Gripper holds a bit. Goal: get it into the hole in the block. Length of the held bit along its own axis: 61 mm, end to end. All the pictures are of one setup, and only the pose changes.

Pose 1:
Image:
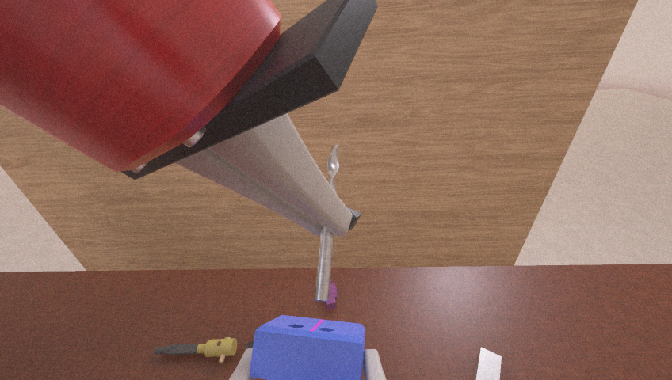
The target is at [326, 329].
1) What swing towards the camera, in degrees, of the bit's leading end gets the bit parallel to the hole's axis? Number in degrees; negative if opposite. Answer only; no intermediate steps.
-2
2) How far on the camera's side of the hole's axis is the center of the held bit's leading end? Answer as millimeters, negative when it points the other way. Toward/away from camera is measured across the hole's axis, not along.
10.8
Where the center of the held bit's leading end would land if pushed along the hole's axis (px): [318, 336]

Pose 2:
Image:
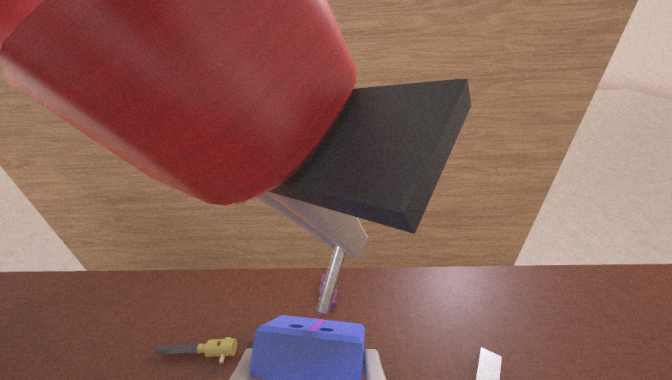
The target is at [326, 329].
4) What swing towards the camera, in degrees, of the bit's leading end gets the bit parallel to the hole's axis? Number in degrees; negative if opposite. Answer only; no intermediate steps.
11
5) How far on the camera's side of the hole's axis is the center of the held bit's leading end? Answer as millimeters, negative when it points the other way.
2.1
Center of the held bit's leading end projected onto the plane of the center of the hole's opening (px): [320, 330]

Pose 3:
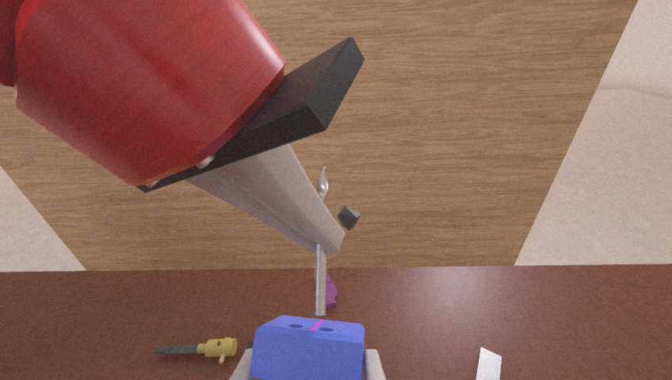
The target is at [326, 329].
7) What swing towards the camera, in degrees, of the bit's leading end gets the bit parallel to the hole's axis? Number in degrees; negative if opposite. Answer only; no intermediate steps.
-3
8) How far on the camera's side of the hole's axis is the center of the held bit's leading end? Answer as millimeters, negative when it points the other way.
2.7
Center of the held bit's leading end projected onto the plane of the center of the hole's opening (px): [318, 330]
